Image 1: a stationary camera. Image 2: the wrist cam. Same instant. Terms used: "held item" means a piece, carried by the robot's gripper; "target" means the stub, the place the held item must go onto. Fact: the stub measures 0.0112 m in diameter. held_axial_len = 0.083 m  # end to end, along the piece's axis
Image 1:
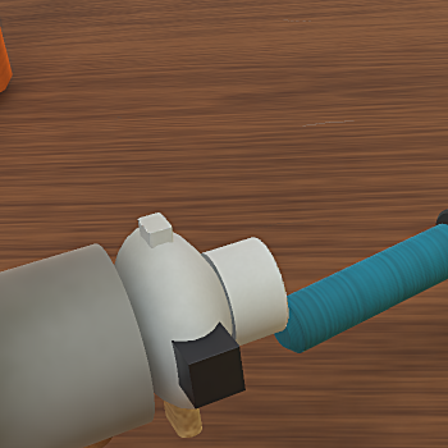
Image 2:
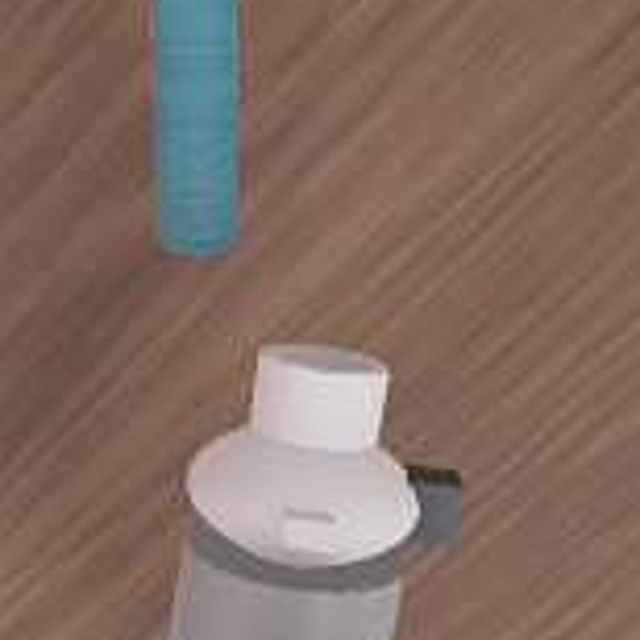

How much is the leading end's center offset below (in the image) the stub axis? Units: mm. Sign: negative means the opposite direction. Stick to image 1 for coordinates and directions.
-9
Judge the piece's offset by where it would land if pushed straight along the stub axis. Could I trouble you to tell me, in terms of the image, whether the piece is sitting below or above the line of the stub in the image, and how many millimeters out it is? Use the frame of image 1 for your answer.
Above, 9 mm
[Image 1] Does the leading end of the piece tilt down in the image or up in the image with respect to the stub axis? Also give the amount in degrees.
6° down
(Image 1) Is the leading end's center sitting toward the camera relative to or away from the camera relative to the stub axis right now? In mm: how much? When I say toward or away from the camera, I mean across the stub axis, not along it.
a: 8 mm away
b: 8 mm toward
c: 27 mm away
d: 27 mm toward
d
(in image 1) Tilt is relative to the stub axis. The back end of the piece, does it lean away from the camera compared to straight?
Yes
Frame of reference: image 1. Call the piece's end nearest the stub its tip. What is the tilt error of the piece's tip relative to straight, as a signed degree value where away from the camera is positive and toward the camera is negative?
-5°
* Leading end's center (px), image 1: (268, 283)
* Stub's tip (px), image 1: (280, 330)
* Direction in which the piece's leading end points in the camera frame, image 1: [0.87, -0.25, 0.41]
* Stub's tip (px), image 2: (197, 250)
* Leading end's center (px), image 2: (324, 358)
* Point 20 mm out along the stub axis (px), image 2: (200, 391)
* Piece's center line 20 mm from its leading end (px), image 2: (301, 508)
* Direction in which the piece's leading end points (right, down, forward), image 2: [0.14, -0.92, -0.36]
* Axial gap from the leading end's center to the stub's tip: 10 mm
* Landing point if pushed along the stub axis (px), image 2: (326, 278)
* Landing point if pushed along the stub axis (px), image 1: (316, 261)
